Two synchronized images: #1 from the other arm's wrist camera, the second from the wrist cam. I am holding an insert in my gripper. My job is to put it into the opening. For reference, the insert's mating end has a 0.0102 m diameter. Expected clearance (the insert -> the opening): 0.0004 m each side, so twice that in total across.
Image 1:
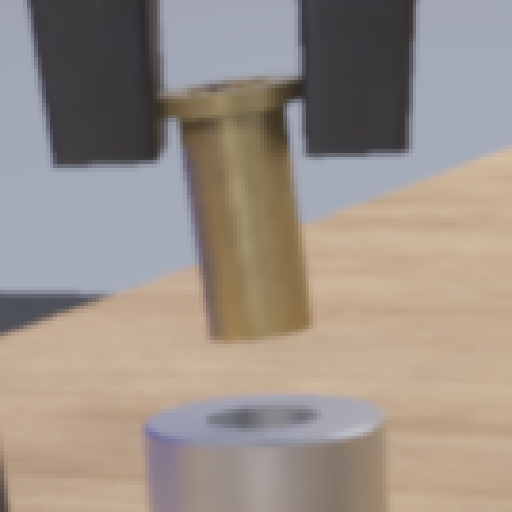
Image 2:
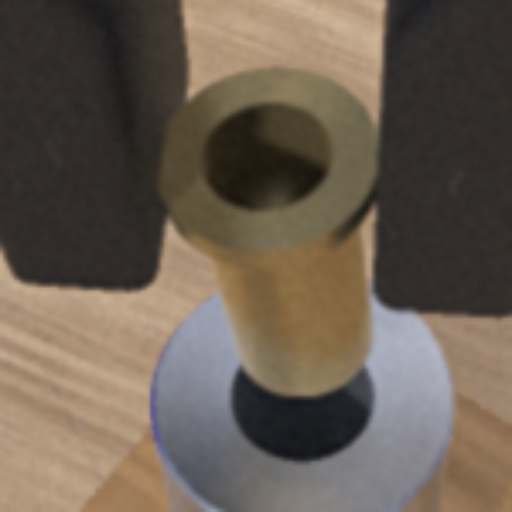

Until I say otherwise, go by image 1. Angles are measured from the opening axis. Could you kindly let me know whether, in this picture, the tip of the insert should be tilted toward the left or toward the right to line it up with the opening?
The tip should be tilted toward the left.
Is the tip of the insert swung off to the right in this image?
Yes.
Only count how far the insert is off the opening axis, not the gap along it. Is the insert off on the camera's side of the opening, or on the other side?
the other side
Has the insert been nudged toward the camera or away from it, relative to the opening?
Away from it
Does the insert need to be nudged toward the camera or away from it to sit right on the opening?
Toward it
